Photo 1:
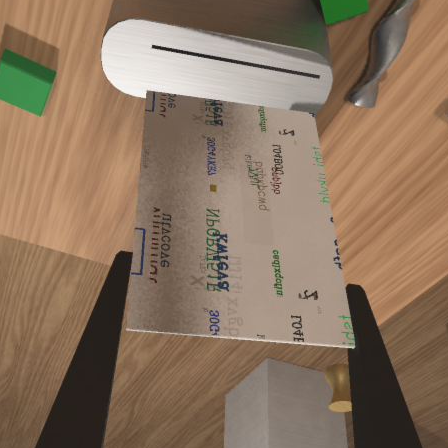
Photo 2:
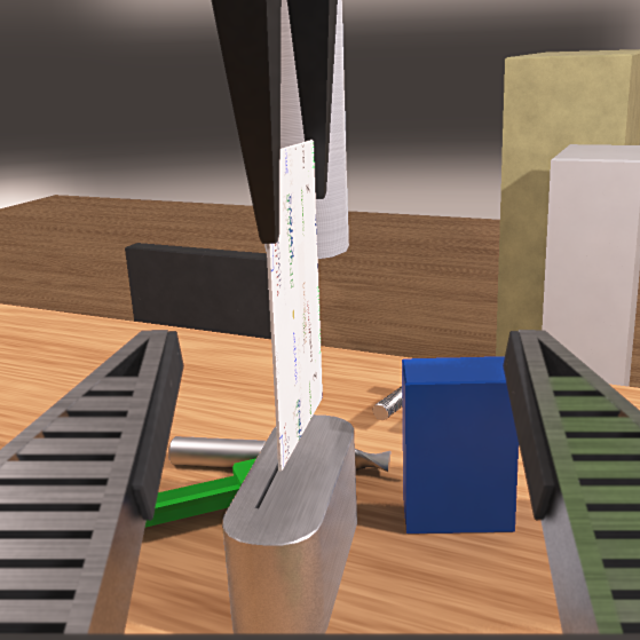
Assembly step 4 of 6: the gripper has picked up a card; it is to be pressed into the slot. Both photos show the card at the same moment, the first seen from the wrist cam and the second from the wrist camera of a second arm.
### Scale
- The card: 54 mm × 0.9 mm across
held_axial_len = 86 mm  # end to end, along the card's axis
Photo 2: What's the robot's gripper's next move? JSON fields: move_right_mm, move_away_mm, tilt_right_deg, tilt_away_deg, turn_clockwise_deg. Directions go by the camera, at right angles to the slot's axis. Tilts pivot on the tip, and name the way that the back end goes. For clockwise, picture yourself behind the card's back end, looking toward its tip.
{"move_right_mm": -7.3, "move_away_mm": 2.0, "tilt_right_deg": -1, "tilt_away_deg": -3, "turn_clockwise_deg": 0}
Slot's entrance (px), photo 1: (237, 62)
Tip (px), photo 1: (231, 102)
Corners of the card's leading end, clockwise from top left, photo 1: (151, 90), (309, 112), (309, 114), (150, 92)
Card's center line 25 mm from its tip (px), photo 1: (234, 157)
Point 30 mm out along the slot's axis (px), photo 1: (235, 123)
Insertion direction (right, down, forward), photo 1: [0.05, -0.82, 0.58]
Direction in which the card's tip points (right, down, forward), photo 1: [-0.01, -0.82, 0.57]
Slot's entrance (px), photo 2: (281, 460)
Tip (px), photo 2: (302, 430)
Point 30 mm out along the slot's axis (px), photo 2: (275, 372)
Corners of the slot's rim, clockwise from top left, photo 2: (298, 421), (302, 422), (259, 506), (255, 506)
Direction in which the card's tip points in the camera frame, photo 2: [0.03, 0.96, 0.27]
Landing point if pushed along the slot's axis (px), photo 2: (304, 461)
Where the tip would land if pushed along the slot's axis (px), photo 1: (232, 82)
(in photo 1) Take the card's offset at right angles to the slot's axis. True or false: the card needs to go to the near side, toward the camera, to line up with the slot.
True
